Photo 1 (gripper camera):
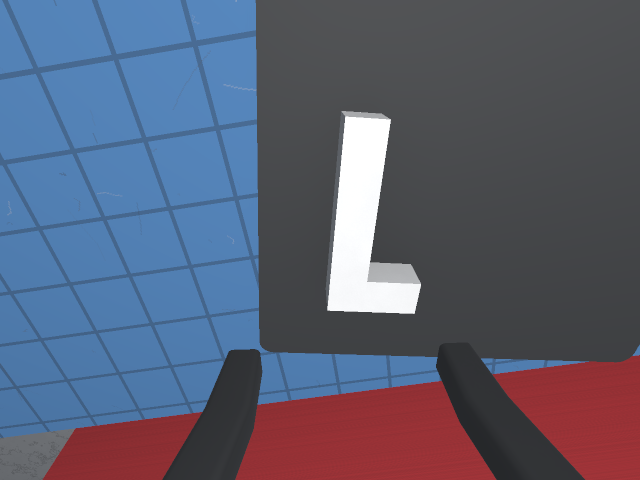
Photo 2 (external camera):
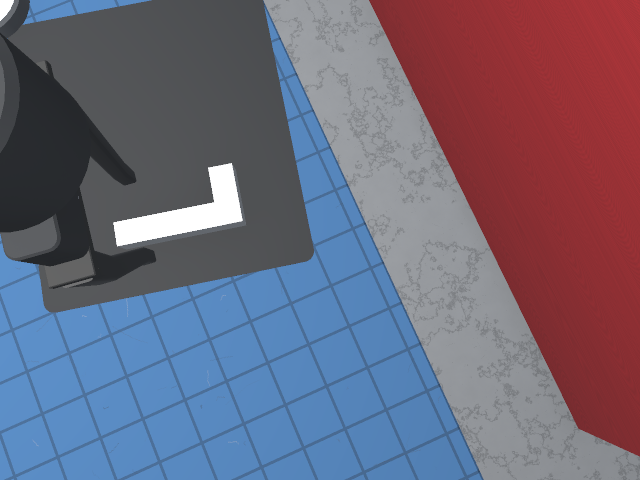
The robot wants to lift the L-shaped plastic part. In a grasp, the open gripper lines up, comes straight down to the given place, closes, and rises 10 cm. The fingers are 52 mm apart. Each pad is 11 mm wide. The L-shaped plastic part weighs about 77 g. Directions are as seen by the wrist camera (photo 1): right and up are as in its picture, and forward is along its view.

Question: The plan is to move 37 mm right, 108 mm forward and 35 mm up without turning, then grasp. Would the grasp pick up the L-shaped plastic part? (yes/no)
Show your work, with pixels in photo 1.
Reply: Open fingertips: [353, 241] and [440, 239]
Their height above the table: 19 mm
Way in: a finger hits the L-shaped plastic part at [354, 240].
Answer: no
